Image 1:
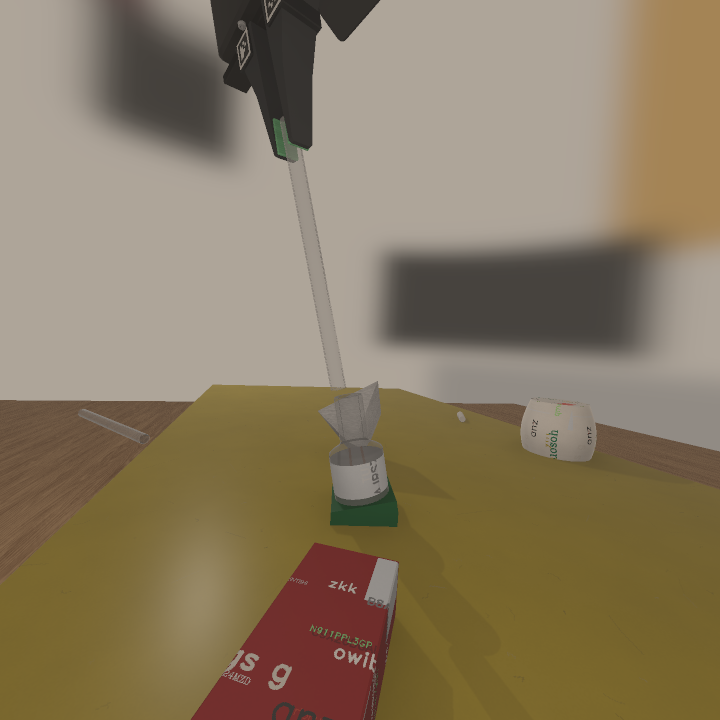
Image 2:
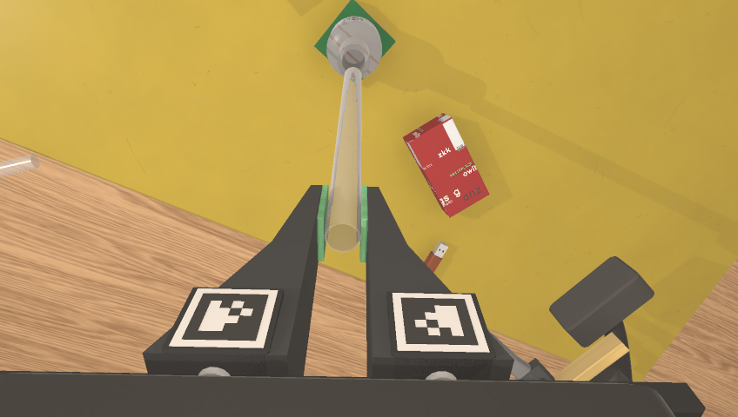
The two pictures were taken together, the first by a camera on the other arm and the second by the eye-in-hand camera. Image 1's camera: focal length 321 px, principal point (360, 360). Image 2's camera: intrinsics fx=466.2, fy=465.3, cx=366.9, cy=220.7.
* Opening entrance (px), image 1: (347, 395)
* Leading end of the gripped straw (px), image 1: (338, 388)
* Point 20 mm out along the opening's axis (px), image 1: (343, 366)
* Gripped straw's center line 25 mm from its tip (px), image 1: (331, 351)
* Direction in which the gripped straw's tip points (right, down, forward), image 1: [0.18, 0.98, 0.08]
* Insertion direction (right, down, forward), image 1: [0.14, 0.99, 0.05]
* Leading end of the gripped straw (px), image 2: (353, 75)
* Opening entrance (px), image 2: (353, 61)
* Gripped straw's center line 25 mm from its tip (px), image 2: (352, 88)
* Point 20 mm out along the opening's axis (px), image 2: (352, 68)
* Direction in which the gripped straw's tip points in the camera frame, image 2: [-0.01, -0.53, 0.85]
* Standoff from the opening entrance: 6.1 mm
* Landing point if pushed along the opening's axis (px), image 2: (353, 73)
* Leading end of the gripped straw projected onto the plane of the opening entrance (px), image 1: (339, 397)

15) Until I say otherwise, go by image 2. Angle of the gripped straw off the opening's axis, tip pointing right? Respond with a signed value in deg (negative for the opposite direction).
0

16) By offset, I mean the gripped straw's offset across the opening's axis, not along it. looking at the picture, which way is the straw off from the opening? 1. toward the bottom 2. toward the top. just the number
1

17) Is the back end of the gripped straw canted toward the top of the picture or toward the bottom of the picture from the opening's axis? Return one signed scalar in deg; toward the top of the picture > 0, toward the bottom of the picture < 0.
-3

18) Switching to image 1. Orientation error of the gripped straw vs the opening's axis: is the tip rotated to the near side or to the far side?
Far side

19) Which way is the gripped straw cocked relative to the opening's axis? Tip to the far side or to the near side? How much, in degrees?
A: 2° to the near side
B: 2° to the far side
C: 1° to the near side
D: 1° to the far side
B
